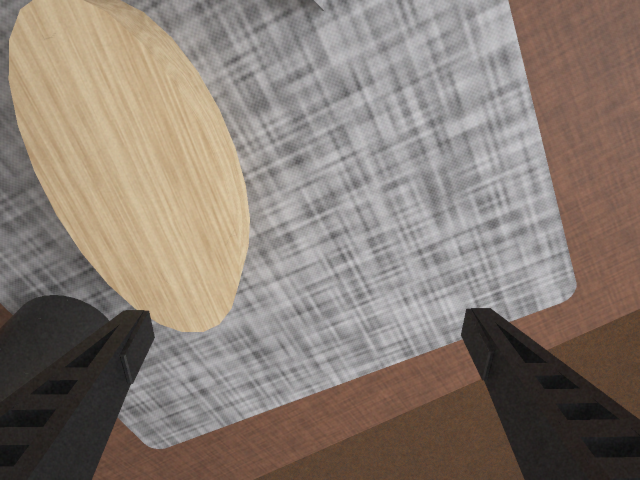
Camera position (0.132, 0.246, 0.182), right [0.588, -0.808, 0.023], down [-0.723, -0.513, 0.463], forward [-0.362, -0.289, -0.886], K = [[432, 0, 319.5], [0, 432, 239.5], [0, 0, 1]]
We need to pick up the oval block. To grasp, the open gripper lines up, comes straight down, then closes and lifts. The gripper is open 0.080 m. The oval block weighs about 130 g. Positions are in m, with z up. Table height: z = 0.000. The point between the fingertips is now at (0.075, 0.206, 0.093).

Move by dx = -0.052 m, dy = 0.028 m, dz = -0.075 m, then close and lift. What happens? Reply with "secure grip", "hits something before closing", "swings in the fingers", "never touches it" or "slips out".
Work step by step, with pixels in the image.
Open fingertips: (93, 263) and (278, 262)
Their height above the table: 0.018 m
Way in: clear.
The fingers overlap it by 0.016 m from their tips.
Width at the pads: 0.054 m
Once gripped, the pads press on it about 15° from head-on.
Weight: about 130 g
Center of mass: (152, 179), 0.038 m horizontally from the middle of where it's gripped
The pads can hold that.
Answer: secure grip

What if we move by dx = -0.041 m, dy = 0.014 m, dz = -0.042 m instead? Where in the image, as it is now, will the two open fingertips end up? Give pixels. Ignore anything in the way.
(104, 307) and (323, 305)

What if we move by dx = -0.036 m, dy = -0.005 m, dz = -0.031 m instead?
(149, 340) and (375, 338)

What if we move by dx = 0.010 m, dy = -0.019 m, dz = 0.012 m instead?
(229, 364) and (564, 361)
